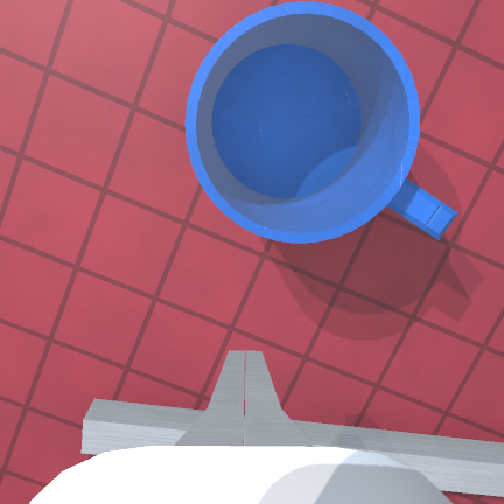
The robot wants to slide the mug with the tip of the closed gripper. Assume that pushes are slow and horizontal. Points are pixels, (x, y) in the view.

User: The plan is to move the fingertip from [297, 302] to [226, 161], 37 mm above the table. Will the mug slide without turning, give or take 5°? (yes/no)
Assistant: no
